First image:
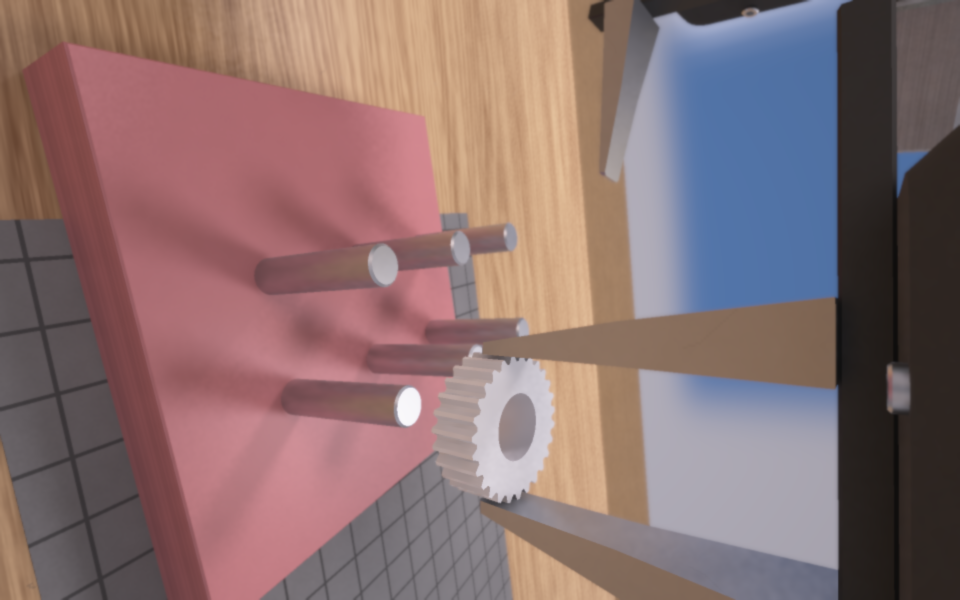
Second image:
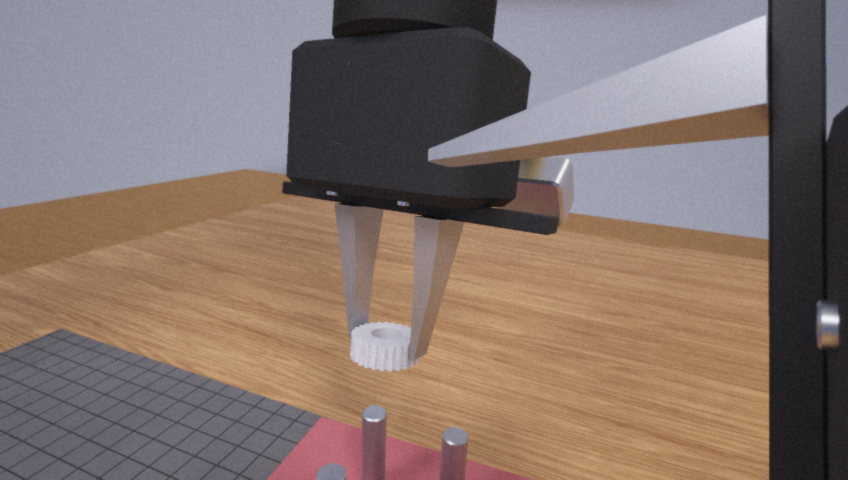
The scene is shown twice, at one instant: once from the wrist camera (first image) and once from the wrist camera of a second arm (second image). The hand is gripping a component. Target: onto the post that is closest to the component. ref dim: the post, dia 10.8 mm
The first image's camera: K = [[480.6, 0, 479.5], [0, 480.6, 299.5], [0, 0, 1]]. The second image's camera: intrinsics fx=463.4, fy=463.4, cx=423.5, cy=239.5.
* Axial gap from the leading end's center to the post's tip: 24.6 mm
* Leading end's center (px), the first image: [479, 419]
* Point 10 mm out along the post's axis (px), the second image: [374, 392]
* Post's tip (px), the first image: [409, 406]
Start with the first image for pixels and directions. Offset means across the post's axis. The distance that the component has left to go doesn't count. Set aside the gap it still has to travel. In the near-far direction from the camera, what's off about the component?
It's too near the camera.
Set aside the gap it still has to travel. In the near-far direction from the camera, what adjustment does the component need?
Move it farther from the camera.
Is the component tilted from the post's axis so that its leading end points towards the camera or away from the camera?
Away
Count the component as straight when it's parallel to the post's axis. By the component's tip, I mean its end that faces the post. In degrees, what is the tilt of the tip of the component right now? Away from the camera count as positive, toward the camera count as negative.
+8°
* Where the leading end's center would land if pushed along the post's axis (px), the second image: [383, 404]
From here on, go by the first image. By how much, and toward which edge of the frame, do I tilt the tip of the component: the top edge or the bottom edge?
4° toward the bottom edge
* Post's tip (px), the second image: [374, 412]
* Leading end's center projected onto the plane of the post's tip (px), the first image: [392, 411]
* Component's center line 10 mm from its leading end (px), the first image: [517, 426]
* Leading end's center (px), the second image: [385, 356]
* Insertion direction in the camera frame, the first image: [-0.87, 0.04, 0.50]
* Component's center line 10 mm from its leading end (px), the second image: [386, 334]
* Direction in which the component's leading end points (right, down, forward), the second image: [-0.09, 0.98, 0.15]
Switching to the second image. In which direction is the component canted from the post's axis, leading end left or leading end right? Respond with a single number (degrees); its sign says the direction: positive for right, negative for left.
-3
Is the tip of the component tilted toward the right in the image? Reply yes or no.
no
